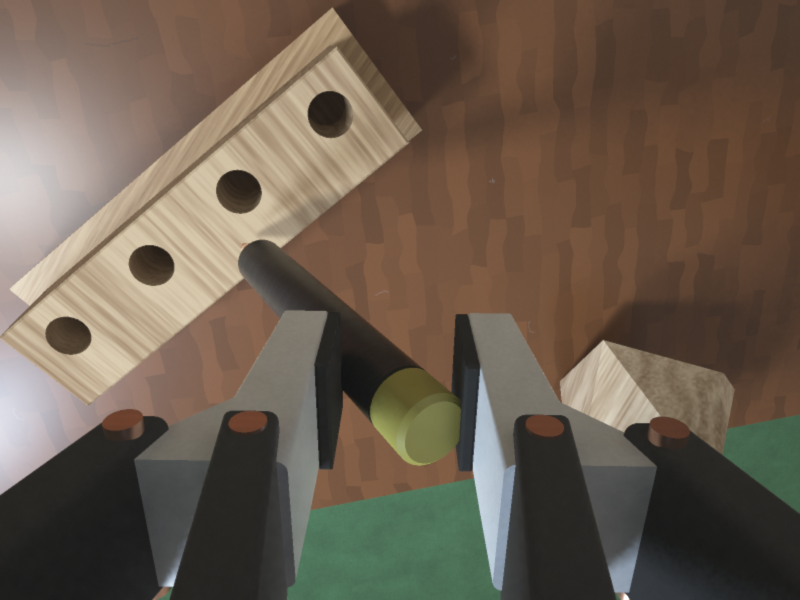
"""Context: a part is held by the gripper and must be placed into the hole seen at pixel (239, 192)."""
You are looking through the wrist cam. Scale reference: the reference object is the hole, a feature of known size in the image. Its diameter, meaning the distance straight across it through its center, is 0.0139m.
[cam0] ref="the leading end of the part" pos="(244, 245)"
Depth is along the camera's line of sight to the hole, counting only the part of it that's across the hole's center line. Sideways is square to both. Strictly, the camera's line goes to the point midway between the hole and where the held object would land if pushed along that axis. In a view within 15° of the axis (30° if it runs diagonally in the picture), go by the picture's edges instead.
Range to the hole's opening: 19.9 cm
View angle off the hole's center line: 13.8°
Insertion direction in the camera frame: [-0.16, -0.39, 0.91]
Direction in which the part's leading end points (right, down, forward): [-0.48, -0.34, 0.81]
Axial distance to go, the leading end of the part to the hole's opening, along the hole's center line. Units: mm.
Unclear when looking along the axis: roughly 0 to 18 mm. A look from the side would help.
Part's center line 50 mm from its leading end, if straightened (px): (229, 309)
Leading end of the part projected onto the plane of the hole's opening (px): (245, 238)
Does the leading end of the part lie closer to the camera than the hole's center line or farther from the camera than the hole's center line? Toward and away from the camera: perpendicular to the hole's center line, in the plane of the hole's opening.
Farther
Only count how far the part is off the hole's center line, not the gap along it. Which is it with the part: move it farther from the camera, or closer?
Move it closer to the camera, 14 mm.
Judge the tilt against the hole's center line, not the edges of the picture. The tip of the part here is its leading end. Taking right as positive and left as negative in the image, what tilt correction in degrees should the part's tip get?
18.0°
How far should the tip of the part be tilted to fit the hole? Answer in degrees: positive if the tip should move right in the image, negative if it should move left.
+18.0°
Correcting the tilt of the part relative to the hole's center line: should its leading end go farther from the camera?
No
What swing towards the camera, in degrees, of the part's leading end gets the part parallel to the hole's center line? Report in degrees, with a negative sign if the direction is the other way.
7.2
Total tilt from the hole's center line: 19.4°
